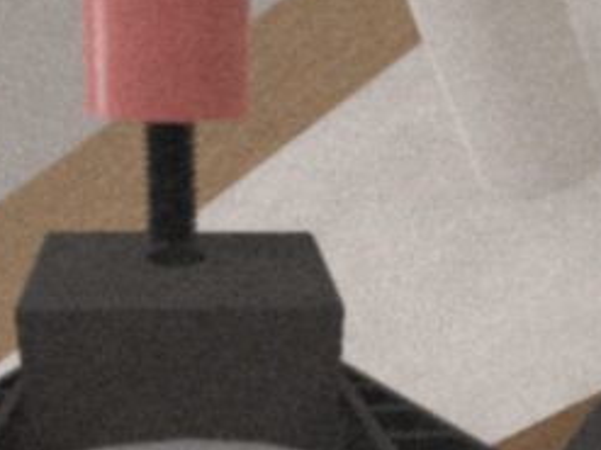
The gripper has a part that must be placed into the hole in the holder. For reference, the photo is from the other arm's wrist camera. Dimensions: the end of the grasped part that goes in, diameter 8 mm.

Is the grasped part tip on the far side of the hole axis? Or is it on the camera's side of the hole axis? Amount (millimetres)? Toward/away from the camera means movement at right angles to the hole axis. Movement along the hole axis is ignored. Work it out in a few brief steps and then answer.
Tip at (172, 241), hole at (175, 257)
Gap along the axis ≈ 2.6 mm
Pushed straight in, it lands at (172, 257)
Its miss has a component of 0.6 px towards the camera
Scale that way ≈ 2.18 px/mm
Offset = 0.6 / 2.18 = 0.3 mm
So: Camera's side, 0.3 mm

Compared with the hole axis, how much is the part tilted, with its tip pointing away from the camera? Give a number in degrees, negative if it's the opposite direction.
-5
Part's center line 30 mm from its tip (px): (167, 26)
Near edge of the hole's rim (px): (175, 267)
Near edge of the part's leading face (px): (172, 247)
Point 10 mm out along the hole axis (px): (174, 191)
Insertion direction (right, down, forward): [-0.03, 0.90, 0.44]
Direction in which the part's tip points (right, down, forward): [-0.02, 0.93, 0.37]
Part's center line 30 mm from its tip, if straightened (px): (167, 27)
